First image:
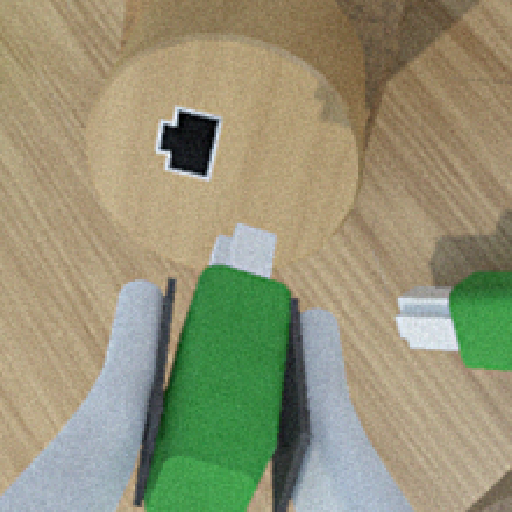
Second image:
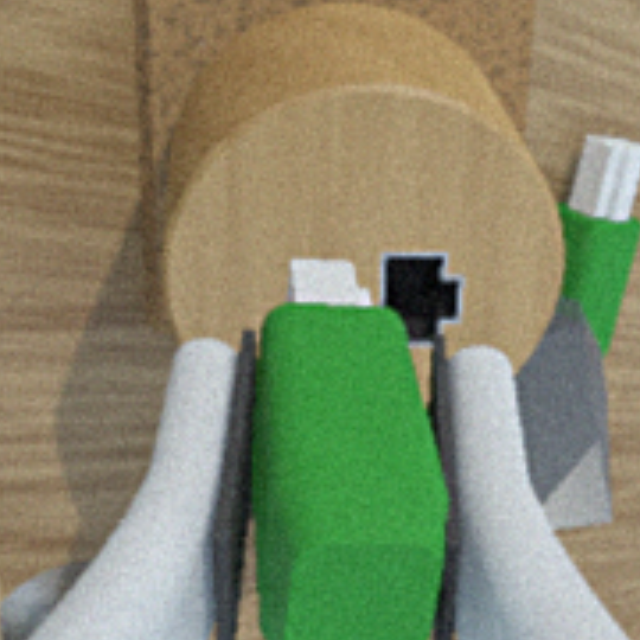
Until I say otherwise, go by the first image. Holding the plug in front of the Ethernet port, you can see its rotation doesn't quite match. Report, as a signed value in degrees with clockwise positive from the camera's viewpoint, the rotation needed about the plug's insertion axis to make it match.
-5 degrees

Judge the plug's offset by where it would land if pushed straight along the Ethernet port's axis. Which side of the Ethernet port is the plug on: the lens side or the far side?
the far side

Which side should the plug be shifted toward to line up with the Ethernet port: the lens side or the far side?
the lens side

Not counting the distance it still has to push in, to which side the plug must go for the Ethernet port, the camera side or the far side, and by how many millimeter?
To the camera side, 7.8 mm.

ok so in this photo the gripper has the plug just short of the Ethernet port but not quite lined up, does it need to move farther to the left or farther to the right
farther to the left

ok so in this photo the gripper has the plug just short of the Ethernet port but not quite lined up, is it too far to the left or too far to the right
too far to the right
